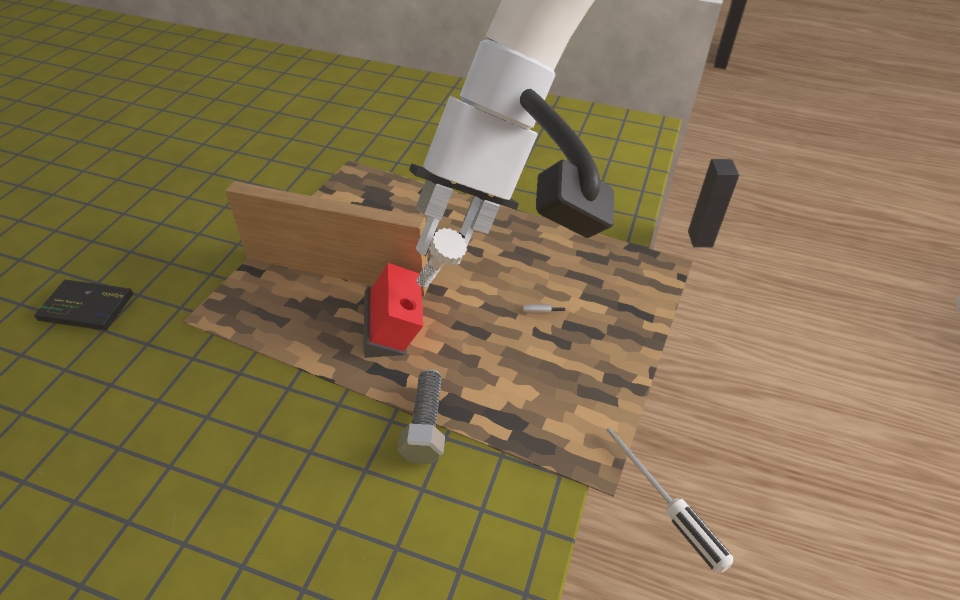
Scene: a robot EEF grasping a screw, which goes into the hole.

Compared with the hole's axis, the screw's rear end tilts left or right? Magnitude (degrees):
0.1° left
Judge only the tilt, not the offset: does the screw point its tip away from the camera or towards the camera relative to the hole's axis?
Away
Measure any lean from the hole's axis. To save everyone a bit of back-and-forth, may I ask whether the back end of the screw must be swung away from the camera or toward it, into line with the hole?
Away
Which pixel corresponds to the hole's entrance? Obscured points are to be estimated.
(407, 302)
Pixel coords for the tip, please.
(422, 281)
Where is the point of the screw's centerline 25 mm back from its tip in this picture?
(433, 266)
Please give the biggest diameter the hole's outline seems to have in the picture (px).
15
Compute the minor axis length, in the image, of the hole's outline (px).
10
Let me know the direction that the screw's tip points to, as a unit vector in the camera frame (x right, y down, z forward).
[-0.42, 0.47, 0.77]
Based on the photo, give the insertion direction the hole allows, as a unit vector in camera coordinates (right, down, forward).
[-0.51, 0.63, 0.59]
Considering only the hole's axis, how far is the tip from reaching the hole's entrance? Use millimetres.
29 mm
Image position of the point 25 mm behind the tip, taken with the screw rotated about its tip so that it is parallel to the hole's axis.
(436, 262)
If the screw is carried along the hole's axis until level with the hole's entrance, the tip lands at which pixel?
(407, 302)
